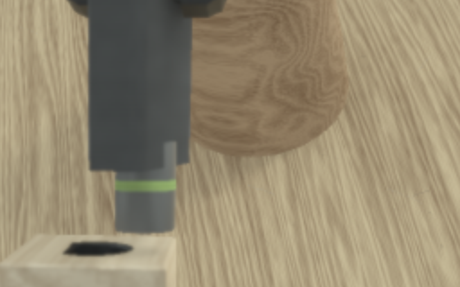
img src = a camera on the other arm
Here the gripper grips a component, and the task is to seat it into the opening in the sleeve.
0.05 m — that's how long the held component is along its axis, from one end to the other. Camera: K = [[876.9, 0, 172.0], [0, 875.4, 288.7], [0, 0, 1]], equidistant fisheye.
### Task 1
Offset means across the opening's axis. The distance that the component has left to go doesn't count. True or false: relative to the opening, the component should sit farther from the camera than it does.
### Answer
True
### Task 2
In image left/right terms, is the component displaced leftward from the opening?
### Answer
No
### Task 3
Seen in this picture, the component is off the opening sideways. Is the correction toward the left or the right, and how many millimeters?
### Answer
Toward the left, 6.1 mm
